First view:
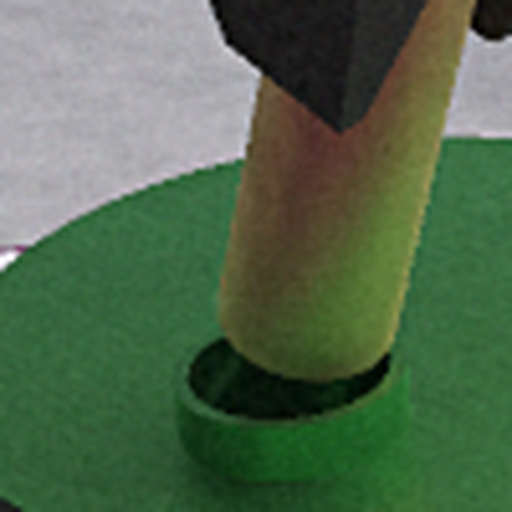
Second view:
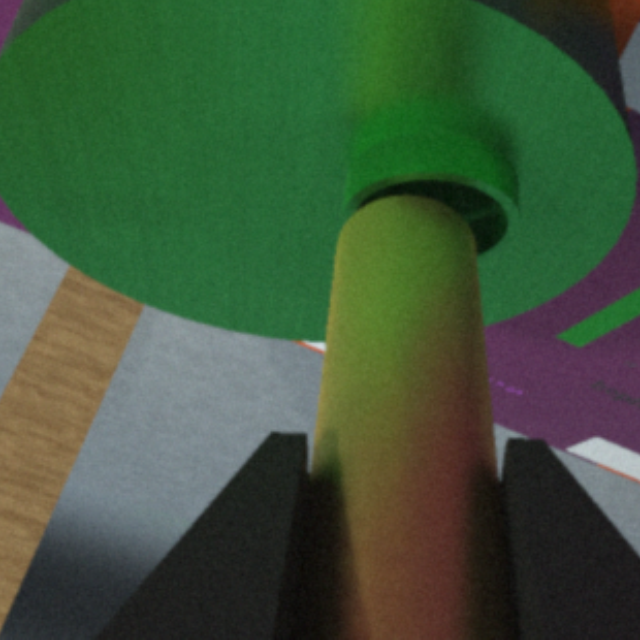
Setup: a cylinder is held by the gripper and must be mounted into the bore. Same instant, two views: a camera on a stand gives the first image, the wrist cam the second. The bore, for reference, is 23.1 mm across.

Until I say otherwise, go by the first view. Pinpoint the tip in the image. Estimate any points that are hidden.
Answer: x=303, y=328

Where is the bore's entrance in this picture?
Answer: x=289, y=367

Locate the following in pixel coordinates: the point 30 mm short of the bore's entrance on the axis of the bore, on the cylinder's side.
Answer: x=264, y=124

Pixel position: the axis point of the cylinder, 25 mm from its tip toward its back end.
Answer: x=339, y=161

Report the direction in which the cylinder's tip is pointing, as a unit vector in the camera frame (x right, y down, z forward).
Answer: [-0.11, 0.58, 0.81]

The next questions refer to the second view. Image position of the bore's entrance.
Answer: x=431, y=224

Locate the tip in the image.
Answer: x=406, y=244

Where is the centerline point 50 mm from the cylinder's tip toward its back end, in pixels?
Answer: x=403, y=556

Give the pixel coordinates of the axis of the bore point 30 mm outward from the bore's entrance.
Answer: x=427, y=421

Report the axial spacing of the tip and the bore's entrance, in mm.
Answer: 3.0 mm

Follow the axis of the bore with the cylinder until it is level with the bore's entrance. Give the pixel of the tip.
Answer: x=407, y=226

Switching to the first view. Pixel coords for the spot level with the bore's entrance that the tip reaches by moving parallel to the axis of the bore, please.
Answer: x=305, y=352

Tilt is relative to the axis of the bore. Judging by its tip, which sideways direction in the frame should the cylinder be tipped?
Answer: Right

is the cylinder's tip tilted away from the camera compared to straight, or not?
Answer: yes

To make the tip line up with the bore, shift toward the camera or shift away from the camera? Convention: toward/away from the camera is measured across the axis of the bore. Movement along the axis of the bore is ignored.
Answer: toward

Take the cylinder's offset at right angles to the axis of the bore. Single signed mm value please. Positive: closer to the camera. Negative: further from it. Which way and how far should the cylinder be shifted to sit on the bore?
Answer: 3.1

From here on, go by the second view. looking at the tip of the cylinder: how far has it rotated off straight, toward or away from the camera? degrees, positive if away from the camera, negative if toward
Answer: +20°
